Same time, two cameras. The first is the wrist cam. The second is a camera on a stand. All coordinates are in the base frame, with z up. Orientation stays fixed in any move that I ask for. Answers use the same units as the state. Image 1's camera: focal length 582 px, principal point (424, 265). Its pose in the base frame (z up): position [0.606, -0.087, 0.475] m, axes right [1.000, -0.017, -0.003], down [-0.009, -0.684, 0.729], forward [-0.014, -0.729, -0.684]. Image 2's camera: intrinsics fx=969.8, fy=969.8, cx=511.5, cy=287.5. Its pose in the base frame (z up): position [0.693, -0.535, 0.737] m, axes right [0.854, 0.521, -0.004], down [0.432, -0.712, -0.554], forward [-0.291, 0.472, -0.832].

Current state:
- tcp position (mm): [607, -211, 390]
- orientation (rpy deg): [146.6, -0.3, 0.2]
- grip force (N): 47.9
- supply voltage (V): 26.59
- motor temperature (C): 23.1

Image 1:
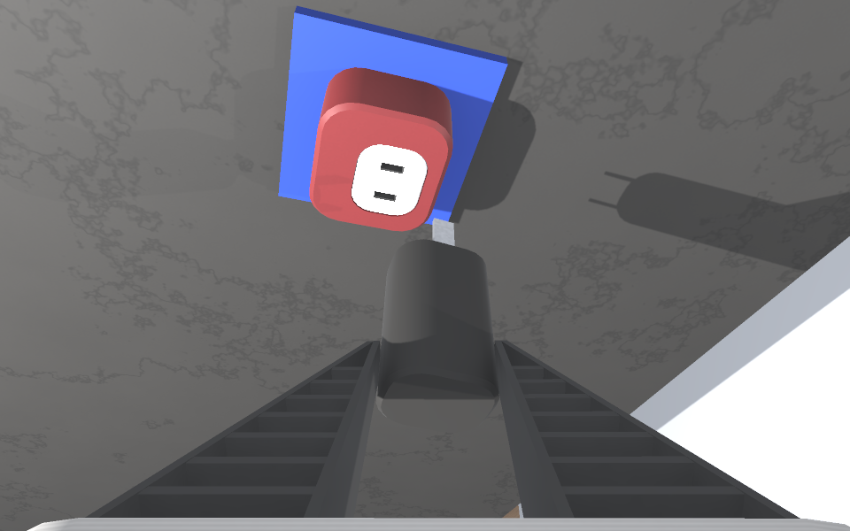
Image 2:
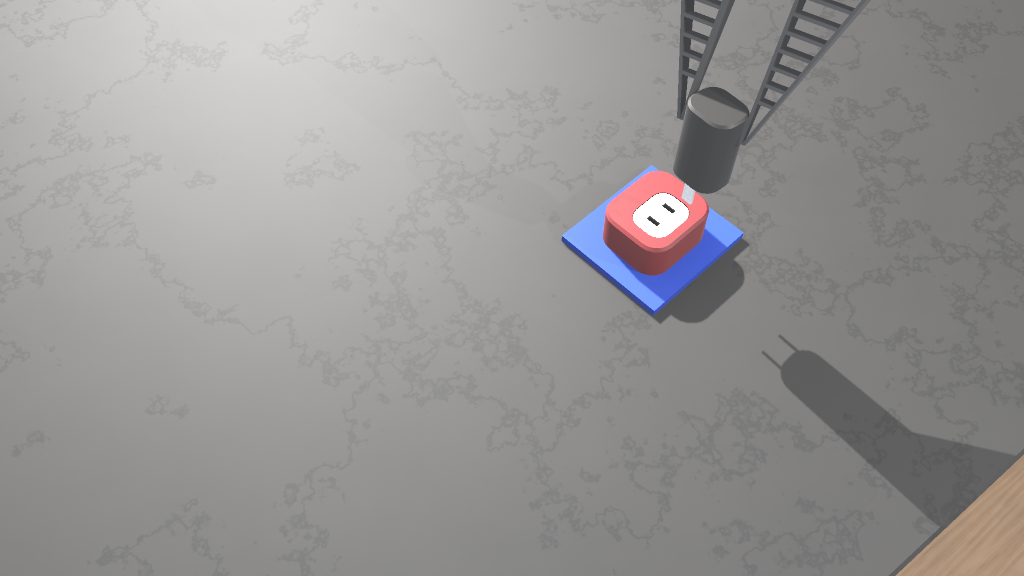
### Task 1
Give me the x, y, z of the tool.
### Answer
[607, -211, 390]
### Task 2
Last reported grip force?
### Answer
47.9 N
